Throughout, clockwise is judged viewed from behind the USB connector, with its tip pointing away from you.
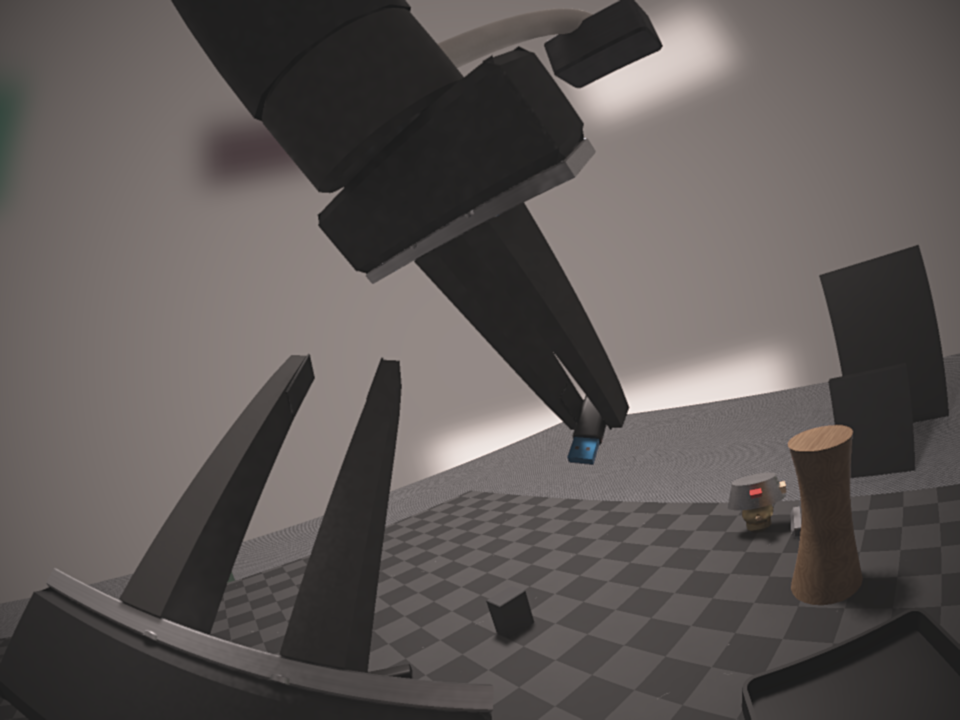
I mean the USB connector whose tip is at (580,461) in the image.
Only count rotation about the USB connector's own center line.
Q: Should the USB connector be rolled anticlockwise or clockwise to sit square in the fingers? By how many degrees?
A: 18 deg clockwise
